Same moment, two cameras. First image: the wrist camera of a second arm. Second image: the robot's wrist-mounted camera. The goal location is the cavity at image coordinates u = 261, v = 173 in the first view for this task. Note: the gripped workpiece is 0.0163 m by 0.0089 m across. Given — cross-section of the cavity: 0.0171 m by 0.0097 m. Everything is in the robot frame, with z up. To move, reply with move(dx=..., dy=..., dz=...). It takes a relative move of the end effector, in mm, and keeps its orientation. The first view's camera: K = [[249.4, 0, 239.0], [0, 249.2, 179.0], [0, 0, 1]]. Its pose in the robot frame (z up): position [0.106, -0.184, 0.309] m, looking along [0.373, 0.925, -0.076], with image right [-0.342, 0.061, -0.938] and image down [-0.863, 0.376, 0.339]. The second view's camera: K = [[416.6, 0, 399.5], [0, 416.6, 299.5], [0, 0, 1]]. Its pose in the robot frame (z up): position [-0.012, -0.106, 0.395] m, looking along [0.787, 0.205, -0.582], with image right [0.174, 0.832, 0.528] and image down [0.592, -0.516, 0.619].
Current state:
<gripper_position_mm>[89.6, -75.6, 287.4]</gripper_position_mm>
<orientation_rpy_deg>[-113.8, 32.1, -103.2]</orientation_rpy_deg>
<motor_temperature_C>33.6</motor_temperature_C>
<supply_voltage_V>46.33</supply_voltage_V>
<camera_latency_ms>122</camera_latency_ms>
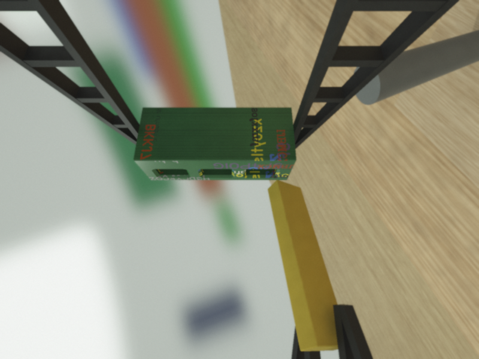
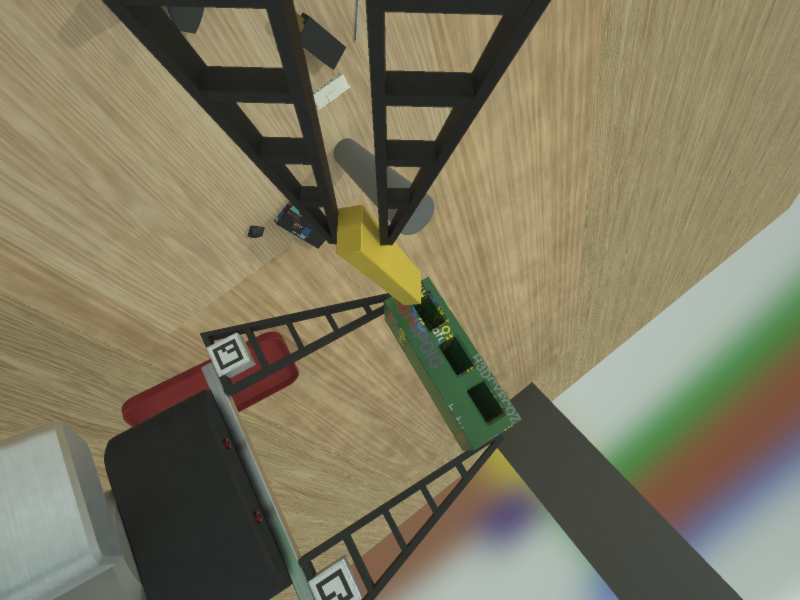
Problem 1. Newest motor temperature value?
33.6 C
